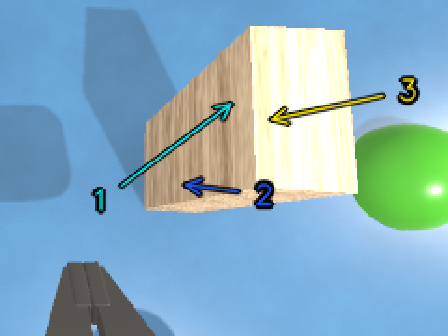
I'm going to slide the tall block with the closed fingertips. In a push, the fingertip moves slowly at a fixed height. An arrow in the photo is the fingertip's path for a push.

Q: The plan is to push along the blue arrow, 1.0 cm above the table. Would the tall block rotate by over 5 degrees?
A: Yes.
